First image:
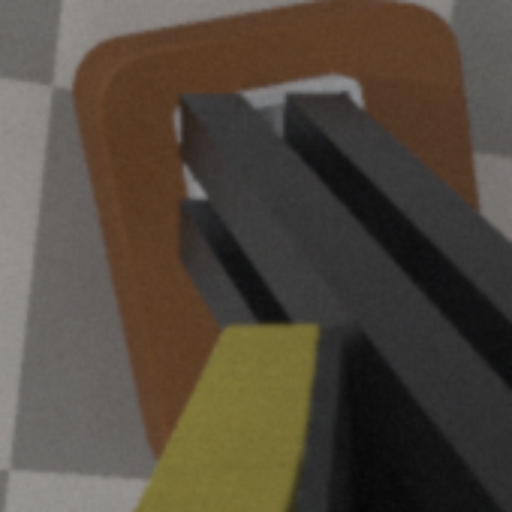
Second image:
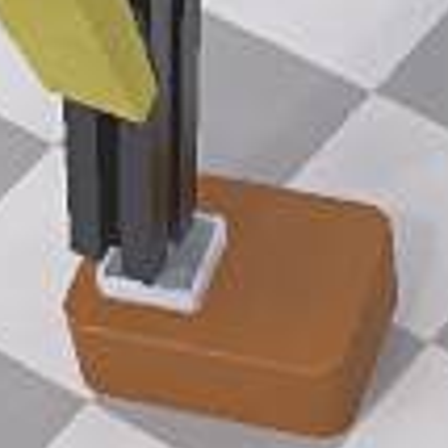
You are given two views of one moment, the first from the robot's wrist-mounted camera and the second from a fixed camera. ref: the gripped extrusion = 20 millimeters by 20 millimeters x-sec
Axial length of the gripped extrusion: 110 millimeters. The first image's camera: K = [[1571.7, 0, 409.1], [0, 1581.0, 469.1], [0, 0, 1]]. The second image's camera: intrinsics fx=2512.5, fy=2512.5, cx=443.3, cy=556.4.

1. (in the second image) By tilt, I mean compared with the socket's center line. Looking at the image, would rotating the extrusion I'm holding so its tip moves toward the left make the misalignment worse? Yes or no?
Yes

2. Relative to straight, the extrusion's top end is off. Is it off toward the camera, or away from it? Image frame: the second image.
toward

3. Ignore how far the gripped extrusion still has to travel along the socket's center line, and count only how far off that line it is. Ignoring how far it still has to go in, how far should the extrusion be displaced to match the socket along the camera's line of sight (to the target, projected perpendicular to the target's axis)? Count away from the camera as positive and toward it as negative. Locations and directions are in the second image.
+2.5 mm

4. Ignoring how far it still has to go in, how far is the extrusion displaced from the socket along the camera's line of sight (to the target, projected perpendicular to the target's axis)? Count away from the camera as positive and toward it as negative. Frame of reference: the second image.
-2.5 mm

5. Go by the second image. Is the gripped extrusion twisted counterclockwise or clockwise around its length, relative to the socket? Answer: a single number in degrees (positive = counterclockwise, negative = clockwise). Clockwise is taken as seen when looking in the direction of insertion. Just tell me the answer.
-10

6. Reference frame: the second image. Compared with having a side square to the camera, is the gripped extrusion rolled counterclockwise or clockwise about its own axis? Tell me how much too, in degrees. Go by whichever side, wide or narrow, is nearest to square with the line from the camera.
29° clockwise
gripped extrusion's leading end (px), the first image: x=260, y=175
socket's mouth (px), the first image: x=286, y=185
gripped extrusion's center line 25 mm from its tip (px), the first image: x=317, y=245
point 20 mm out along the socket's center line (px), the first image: x=327, y=212
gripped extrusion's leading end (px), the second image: x=133, y=236
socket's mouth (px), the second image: x=160, y=247
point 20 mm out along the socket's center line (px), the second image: x=147, y=188
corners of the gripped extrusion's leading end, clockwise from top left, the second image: x=114, y=186, x=195, y=222, x=151, y=287, x=69, y=250
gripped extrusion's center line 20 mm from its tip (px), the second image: x=132, y=179
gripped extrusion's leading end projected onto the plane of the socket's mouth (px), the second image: x=138, y=261
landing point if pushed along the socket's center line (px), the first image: x=245, y=165

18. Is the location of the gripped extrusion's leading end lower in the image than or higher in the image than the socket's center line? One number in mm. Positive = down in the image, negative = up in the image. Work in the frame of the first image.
-2.8

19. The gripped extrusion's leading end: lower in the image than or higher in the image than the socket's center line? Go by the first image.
higher
